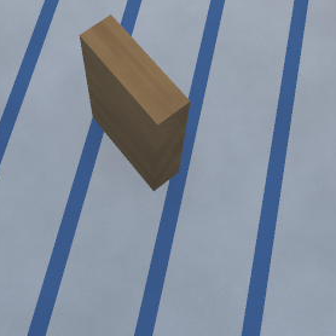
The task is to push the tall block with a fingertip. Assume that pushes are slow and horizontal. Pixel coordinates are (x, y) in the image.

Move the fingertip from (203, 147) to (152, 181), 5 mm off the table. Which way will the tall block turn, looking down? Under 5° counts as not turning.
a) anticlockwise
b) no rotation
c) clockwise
c
